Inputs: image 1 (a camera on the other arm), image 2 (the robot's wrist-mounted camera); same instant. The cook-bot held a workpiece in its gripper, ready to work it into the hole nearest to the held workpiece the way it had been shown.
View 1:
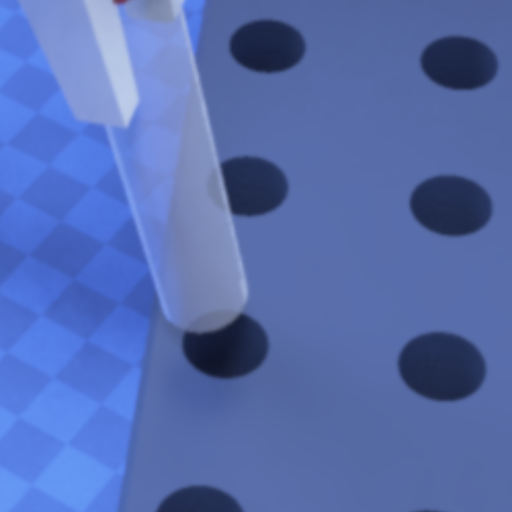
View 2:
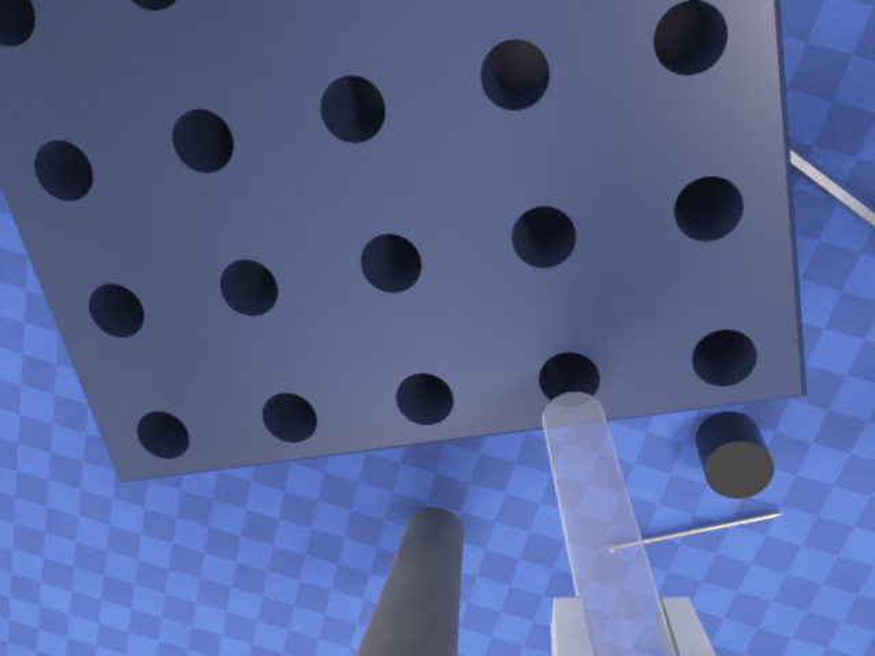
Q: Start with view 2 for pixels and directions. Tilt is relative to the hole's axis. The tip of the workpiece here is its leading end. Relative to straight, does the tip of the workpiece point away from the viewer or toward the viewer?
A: toward
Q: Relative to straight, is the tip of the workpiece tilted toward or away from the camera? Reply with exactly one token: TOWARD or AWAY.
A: TOWARD
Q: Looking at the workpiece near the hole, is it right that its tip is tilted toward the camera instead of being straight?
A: Yes
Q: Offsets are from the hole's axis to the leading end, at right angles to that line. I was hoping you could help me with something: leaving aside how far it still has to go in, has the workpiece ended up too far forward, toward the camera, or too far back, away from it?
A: back
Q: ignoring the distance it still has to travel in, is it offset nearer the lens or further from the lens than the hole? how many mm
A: further from the lens, 3.6 mm
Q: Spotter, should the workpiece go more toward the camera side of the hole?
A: Yes
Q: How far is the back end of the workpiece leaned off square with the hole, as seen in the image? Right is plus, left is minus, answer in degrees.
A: 7°
